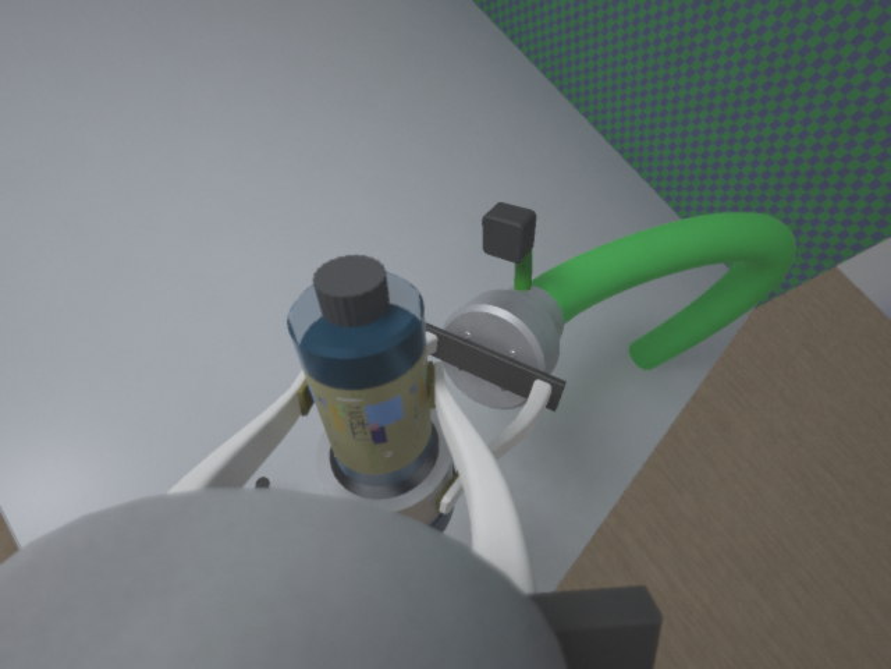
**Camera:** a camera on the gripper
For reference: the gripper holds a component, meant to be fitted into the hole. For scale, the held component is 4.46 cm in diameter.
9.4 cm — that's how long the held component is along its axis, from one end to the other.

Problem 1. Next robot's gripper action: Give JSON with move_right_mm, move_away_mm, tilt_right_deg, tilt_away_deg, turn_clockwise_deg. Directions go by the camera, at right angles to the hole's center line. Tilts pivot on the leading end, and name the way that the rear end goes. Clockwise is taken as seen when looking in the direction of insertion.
{"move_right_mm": 0.0, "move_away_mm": 0.0, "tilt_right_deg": 0, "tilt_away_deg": 0, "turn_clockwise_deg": 0}
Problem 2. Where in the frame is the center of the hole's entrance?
[384, 446]
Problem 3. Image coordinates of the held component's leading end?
[384, 442]
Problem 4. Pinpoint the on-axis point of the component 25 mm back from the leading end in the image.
[377, 410]
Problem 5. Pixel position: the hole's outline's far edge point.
[376, 403]
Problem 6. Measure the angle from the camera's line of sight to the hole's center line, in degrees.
33
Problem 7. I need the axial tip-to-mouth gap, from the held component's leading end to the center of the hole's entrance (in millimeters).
3
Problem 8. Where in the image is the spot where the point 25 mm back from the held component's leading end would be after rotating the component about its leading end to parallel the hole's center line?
[377, 410]
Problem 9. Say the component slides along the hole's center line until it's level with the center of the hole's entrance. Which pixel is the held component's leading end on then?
[384, 446]
